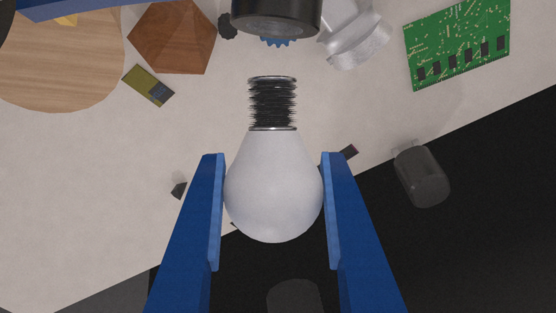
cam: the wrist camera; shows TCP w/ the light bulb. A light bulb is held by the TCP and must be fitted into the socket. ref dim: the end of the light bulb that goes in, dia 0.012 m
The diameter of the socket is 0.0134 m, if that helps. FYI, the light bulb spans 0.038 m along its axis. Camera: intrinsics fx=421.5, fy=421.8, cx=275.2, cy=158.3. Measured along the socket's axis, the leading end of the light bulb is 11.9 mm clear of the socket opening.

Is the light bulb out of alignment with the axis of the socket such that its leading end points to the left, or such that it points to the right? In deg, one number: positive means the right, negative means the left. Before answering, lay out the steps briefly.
Leading end at (272, 78)
30 mm back along its center line: (273, 207)
If it were straight, that would be at (259, 207)
The difference has a component of 13.7 px to the right
At about 4.25 px/mm, that's 13.7 / 4.25 = 3.2 mm
Its tail end leans asin(3.2 / 30) = 6° that way, so its leading end points to the left
So: -6
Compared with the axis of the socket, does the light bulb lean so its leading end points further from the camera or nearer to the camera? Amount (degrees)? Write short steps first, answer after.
If it were straight, the light bulb would be seen about 83° from end-on
It's seen about 83° from end-on
Its tail end leans 83 - 83 = 0°
So: 0°
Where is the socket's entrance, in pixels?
(274, 28)
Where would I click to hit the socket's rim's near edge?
(275, 21)
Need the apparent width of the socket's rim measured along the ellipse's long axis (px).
57 px
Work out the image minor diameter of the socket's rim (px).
14 px
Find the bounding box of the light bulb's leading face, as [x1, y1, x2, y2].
[247, 75, 296, 81]
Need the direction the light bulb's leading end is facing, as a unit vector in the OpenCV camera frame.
[-0.01, -1.00, -0.06]
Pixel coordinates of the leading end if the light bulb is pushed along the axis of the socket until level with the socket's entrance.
(277, 26)
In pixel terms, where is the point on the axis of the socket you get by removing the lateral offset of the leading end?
(269, 79)
